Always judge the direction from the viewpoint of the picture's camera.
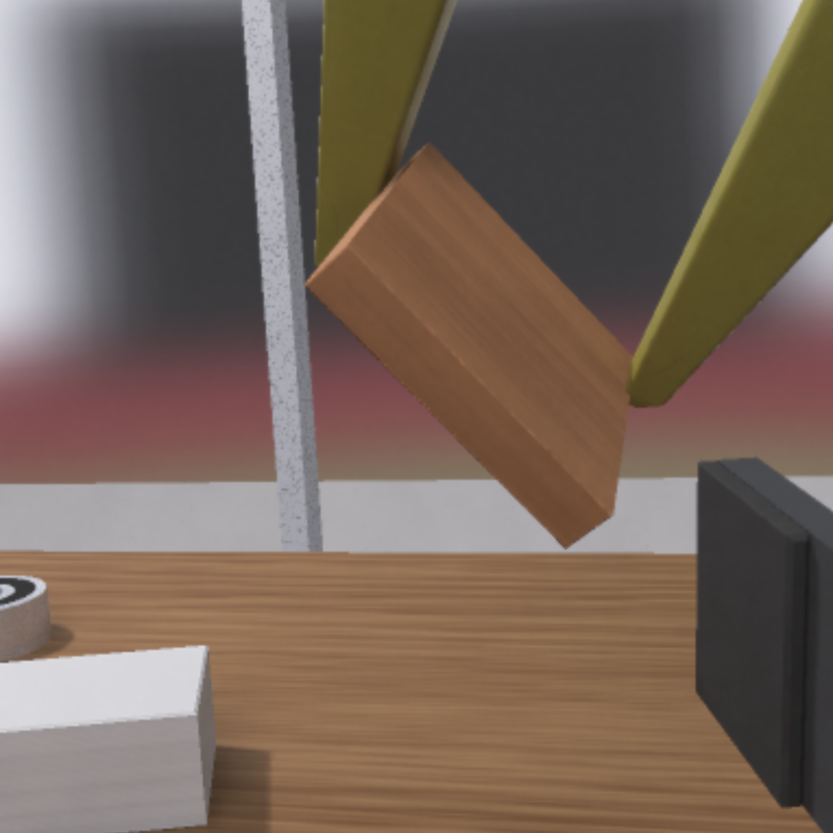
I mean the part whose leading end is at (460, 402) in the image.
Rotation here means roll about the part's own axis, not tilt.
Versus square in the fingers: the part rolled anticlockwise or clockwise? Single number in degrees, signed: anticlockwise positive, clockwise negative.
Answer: -26

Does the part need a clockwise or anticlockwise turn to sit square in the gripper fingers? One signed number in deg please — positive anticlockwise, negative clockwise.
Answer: +26
